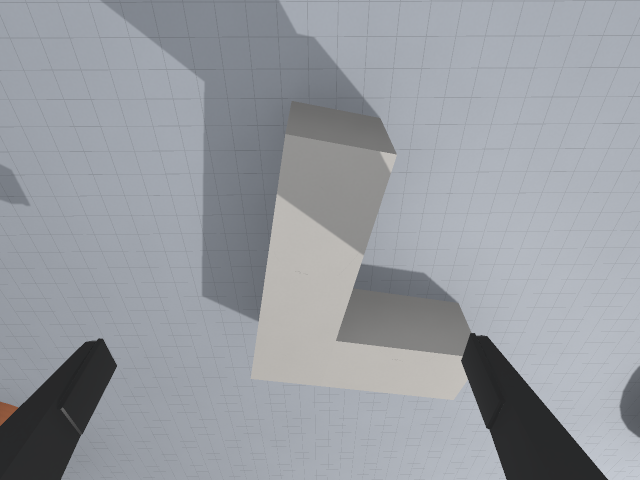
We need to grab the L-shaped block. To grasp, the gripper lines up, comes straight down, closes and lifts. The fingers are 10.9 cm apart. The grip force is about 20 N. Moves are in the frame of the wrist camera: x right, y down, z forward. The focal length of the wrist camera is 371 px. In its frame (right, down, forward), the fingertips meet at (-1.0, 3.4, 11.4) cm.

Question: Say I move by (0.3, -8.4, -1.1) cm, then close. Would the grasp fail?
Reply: Yes

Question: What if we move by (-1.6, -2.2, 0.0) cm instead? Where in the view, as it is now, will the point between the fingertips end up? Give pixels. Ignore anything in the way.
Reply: (237, 277)
